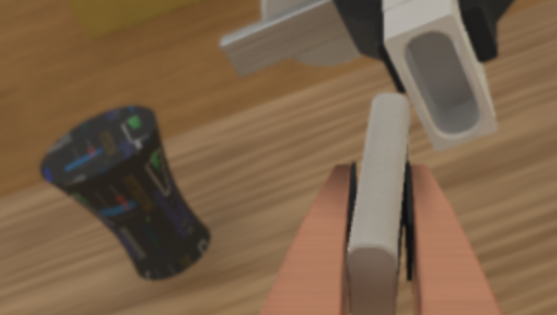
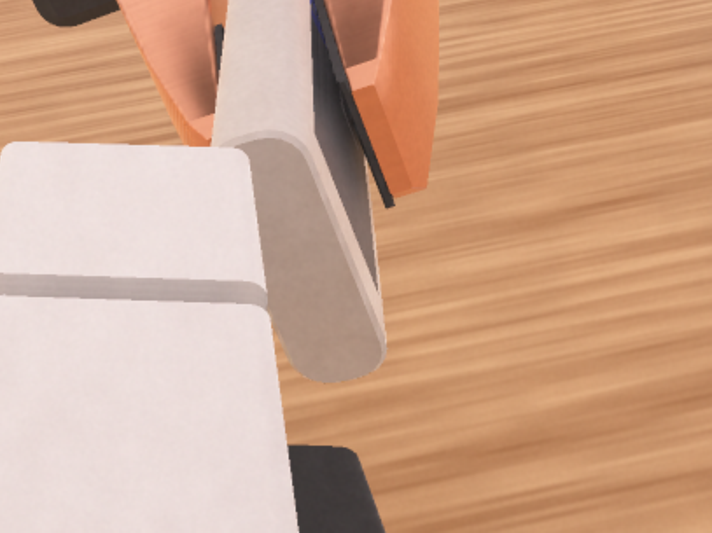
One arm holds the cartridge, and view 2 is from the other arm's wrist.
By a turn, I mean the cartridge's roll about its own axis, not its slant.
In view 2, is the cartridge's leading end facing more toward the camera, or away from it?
Toward
